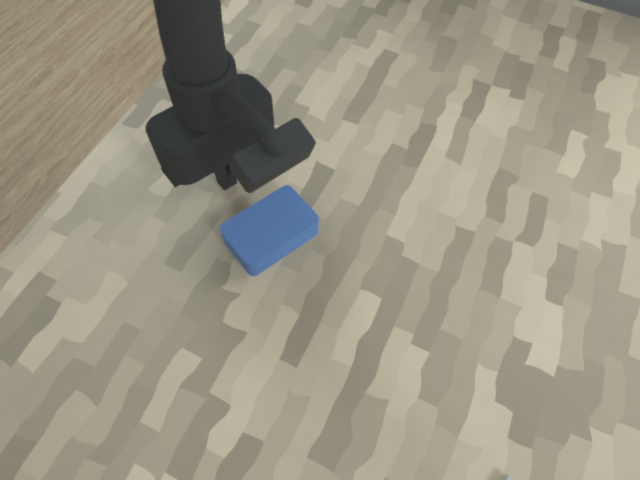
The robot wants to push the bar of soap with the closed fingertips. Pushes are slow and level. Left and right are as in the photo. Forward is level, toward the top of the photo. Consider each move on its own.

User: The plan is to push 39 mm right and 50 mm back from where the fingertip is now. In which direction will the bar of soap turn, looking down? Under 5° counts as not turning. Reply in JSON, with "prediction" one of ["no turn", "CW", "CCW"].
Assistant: {"prediction": "no turn"}

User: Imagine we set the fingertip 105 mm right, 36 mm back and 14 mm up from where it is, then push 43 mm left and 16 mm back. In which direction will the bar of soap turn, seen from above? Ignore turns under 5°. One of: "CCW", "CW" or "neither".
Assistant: neither

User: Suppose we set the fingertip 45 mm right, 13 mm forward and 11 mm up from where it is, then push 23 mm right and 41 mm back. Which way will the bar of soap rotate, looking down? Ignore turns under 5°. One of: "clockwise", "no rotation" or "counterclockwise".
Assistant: clockwise

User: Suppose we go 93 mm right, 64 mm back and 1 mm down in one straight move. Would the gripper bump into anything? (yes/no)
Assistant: yes

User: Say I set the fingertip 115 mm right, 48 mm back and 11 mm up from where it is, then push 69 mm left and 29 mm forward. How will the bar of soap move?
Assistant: It slides, and turns counterclockwise by about 25° (seen from above).

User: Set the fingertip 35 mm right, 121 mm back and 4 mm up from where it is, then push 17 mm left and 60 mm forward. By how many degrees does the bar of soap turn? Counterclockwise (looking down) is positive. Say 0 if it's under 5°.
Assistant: -39
